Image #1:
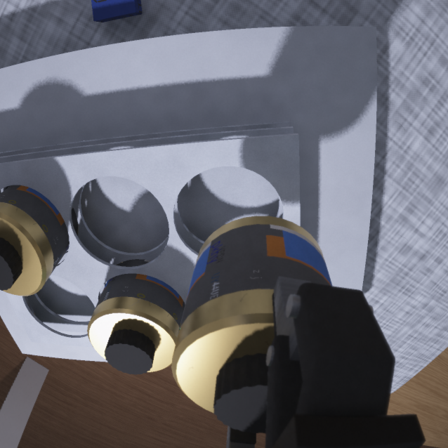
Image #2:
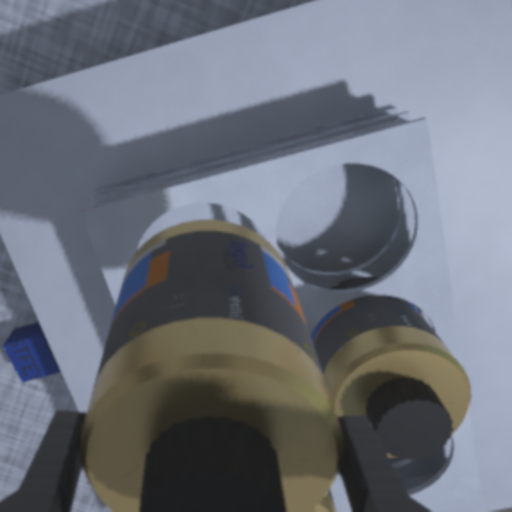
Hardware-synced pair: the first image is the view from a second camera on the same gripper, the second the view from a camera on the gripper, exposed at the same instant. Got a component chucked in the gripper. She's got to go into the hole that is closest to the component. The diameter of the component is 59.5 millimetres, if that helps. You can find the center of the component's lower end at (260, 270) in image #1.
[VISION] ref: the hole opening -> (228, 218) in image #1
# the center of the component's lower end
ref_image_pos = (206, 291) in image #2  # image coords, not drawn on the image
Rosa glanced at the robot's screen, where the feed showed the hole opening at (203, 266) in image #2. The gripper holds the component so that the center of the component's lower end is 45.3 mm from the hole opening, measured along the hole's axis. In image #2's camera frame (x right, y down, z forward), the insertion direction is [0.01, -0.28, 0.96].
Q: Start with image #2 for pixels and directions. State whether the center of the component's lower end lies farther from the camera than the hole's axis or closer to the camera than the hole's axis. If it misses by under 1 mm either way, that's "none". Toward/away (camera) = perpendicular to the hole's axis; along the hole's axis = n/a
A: Closer
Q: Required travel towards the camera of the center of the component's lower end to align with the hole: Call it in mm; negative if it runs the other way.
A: -15.1
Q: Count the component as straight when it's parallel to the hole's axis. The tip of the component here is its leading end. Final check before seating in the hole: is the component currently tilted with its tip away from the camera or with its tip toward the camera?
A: It is tilted with its tip 4.0° toward the camera.
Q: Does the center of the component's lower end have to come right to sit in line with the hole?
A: No
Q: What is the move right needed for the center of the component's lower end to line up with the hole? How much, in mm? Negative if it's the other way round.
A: -1.0
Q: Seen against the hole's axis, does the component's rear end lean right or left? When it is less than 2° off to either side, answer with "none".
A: none
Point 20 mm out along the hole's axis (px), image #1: (228, 236)
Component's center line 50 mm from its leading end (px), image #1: (262, 351)
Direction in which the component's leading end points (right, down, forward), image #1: [0.01, -0.35, 0.94]
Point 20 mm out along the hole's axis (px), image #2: (204, 290)
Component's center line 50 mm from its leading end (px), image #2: (209, 413)
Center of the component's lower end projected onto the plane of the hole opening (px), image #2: (205, 236)
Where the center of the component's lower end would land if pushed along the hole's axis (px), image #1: (254, 223)
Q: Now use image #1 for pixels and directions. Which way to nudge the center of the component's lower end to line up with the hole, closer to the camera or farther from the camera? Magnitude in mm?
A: Closer, 4.6 mm
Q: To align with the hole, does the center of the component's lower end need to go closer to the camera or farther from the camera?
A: Closer
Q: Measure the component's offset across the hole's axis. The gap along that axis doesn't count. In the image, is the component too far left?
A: No
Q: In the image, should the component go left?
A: Yes
